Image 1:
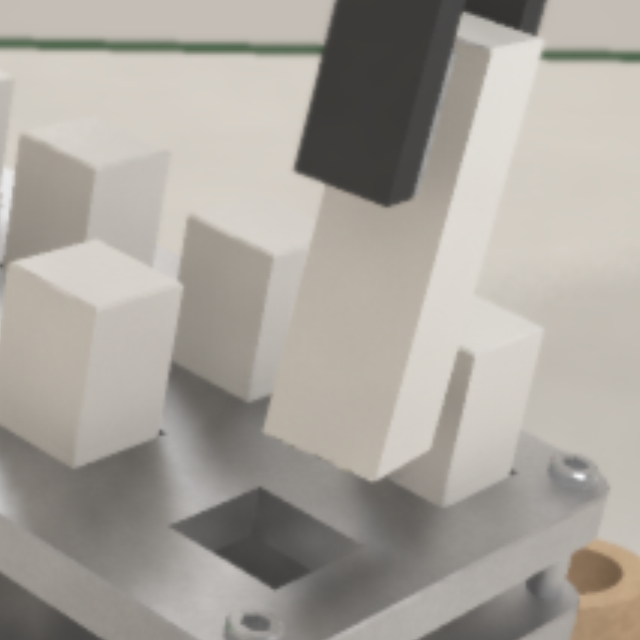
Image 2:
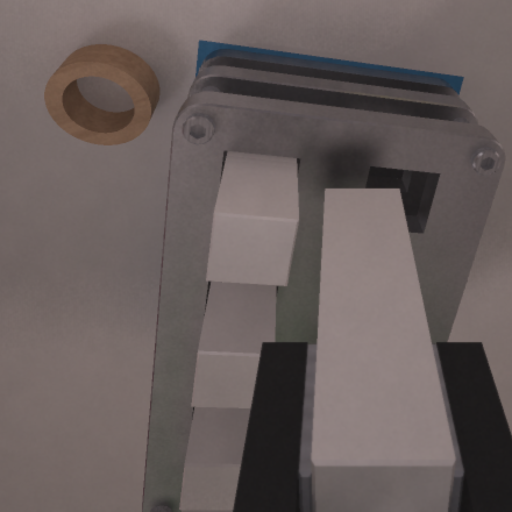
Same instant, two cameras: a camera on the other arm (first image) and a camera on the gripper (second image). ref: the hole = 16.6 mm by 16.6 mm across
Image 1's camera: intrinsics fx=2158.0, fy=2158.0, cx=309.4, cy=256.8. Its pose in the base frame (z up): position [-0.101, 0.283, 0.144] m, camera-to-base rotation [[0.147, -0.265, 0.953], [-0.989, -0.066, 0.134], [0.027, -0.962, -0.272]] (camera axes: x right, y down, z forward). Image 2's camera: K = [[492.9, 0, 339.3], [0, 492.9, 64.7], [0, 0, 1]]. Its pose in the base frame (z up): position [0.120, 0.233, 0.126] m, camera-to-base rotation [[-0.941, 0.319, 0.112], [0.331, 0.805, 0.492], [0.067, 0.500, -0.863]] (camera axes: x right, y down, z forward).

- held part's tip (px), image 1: (346, 443)
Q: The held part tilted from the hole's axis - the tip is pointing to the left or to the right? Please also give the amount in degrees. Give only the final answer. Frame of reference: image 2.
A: 5° right
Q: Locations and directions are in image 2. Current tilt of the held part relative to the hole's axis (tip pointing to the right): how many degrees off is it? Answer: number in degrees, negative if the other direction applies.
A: 5
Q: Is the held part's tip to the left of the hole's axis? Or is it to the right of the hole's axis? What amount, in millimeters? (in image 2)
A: 8.7 mm left
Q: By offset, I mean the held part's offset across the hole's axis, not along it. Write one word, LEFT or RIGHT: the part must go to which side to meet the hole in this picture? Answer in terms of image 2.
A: RIGHT
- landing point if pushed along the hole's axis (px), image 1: (331, 516)
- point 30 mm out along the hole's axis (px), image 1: (311, 305)
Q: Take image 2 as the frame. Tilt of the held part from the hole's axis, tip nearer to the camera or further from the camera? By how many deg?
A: 2° further
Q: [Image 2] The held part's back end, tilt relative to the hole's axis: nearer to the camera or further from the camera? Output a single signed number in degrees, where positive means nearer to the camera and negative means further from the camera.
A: 2
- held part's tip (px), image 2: (361, 218)
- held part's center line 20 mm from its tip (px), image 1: (388, 288)
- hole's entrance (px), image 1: (267, 536)
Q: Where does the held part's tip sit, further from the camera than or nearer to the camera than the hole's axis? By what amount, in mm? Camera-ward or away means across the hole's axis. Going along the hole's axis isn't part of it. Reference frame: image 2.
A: 5.8 mm nearer
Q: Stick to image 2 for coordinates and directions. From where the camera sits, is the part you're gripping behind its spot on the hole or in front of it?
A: In front
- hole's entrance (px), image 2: (397, 200)
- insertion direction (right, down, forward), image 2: [-0.10, -0.33, 0.94]
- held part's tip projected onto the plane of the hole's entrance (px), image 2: (355, 191)
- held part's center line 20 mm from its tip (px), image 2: (366, 290)
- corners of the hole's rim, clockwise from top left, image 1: (167, 525), (260, 486), (365, 546), (274, 590)
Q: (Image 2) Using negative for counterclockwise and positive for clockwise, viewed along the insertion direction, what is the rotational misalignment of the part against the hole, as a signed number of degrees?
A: -10°
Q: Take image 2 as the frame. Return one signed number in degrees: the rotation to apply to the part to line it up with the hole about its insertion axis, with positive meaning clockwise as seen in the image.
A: 10
